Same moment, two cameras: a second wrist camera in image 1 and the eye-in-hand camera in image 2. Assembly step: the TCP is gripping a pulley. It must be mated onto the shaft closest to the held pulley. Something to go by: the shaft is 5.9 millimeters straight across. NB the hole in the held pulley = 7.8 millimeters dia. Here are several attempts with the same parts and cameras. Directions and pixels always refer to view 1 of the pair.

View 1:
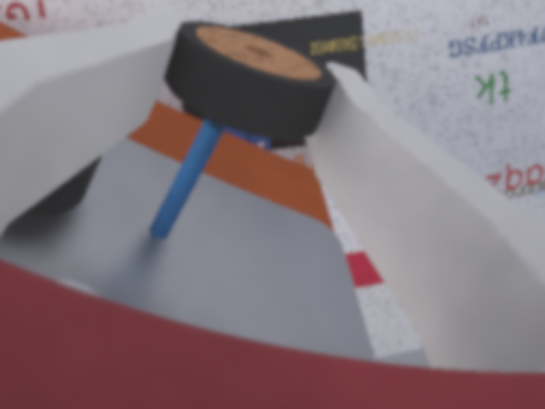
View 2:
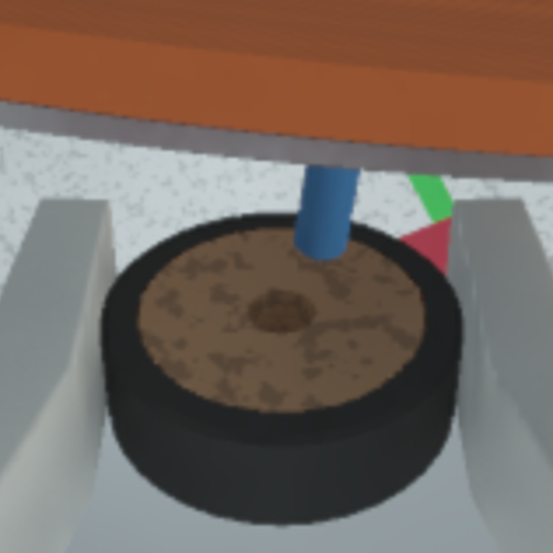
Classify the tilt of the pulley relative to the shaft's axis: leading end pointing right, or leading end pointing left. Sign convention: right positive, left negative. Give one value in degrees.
+7
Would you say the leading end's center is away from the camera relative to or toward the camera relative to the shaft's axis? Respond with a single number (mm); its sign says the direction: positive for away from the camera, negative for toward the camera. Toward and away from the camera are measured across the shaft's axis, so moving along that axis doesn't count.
-1.0
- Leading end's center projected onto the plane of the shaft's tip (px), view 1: (226, 129)

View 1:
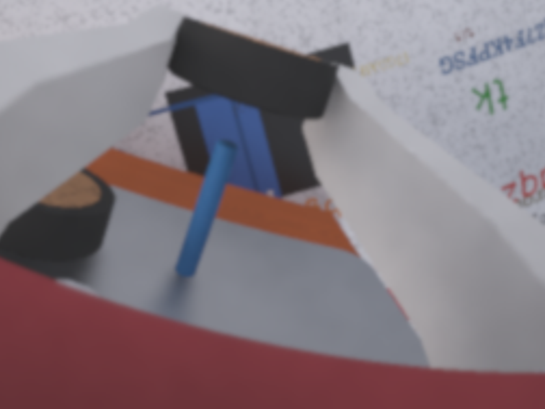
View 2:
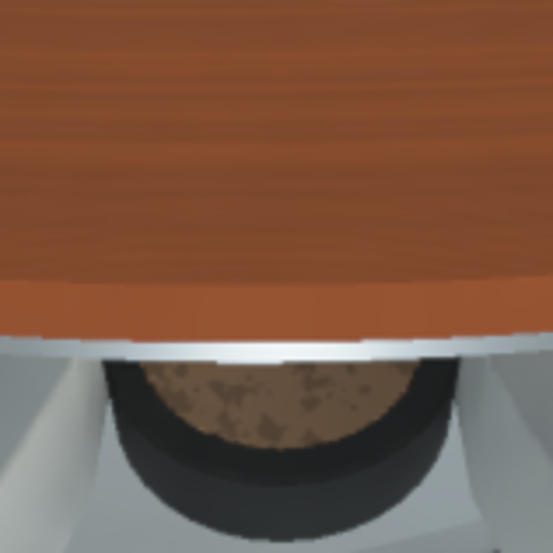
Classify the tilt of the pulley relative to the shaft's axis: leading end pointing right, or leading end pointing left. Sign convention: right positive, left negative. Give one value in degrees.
0
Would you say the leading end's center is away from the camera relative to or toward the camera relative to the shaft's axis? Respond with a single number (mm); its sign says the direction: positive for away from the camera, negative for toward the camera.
-0.5
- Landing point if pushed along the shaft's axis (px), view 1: (228, 142)

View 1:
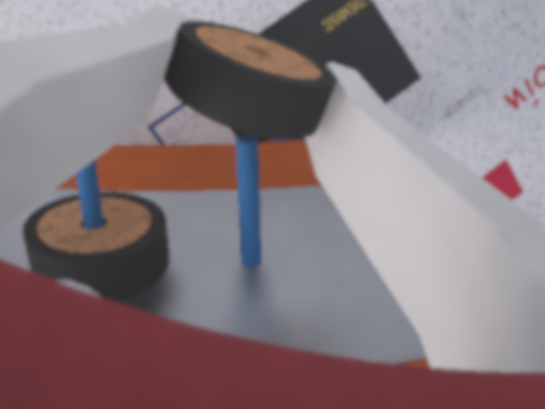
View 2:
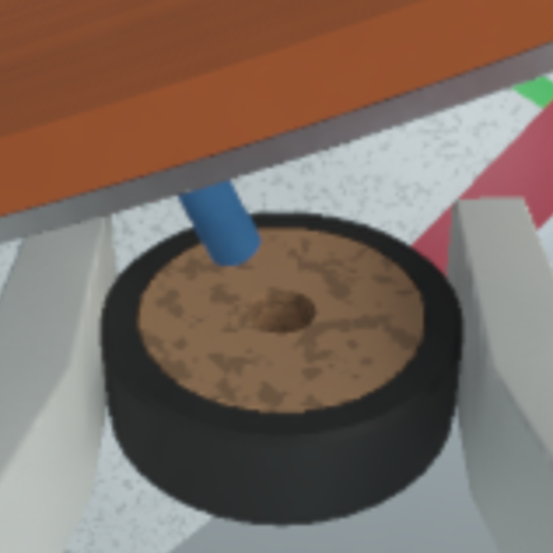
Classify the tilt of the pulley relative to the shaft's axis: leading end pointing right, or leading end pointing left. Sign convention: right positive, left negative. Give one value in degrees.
-21
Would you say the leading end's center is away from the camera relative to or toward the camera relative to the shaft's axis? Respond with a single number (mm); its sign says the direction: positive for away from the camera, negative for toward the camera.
-0.2
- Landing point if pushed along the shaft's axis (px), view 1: (242, 138)
